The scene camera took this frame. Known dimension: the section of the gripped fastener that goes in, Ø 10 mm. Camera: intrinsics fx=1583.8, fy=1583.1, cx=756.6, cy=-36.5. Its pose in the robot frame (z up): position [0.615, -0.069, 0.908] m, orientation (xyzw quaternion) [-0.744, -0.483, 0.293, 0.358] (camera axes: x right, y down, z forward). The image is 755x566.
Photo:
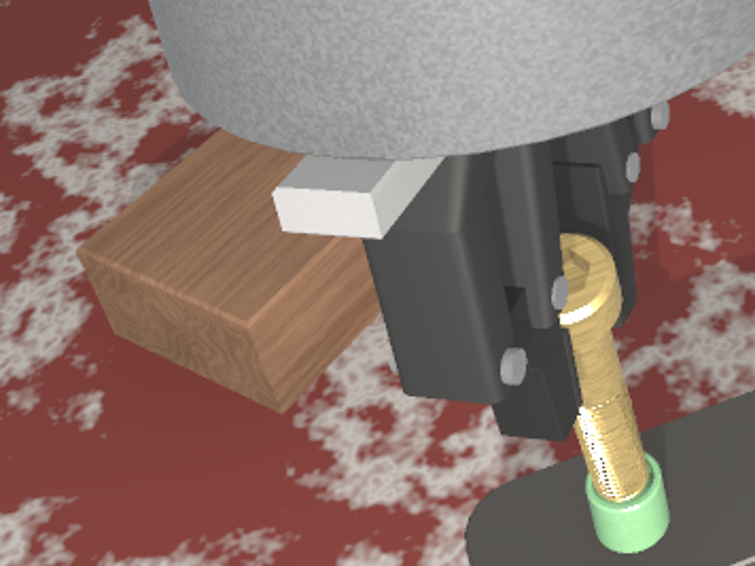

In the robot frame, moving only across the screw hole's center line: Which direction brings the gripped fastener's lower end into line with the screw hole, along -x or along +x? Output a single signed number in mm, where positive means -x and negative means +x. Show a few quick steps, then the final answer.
Move right ≈ 0.3 mm, along [0.12, 0.99, 0.00]
Move farther from the camera ≈ 0.2 mm, along [-0.99, 0.12, 0.00]
x: 0.3 × 0.12 + 0.2 × -0.99 = -0.2 mm
Answer: 0.2
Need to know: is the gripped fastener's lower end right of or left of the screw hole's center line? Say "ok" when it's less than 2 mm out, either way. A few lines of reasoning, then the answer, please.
Tip at (620, 475), screw hole at (622, 478)
Gap along the axis ≈ 1.0 mm
Pushed straight in, it lands at (621, 479)
Its miss has a component of 1.5 px left
Scale that way ≈ 5.81 px/mm
Offset = 1.5 / 5.81 = 0.3 mm
Answer: ok
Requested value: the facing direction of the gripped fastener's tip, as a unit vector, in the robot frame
[-0.19, 0.05, -0.98]
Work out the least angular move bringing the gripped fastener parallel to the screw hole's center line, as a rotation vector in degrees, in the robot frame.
[-3, -11, 0]
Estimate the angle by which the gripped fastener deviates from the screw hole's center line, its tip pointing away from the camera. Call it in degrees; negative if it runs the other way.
11
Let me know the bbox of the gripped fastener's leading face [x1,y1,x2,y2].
[593, 450, 648, 502]
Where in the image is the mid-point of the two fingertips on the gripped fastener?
(572, 362)
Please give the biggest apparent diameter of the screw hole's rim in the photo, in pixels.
63
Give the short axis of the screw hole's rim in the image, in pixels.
51
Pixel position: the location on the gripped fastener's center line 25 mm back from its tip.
(600, 406)
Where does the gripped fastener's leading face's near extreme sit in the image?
(626, 501)
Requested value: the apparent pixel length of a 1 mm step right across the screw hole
5.8
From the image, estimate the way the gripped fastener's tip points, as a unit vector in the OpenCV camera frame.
[0.07, 0.69, 0.72]
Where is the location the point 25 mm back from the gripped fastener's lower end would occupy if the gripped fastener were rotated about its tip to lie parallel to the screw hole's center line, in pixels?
(599, 380)
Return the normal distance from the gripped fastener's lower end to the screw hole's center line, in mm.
0.3
